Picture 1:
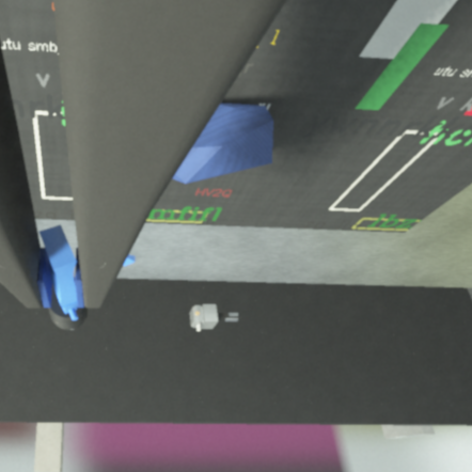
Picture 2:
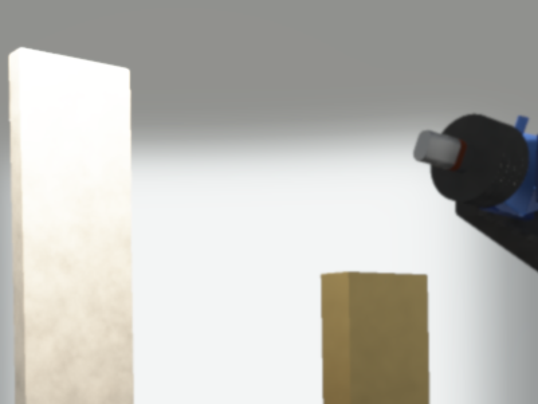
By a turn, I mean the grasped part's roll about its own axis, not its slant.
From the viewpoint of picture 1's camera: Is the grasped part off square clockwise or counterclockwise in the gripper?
Counterclockwise
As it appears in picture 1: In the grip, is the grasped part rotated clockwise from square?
No
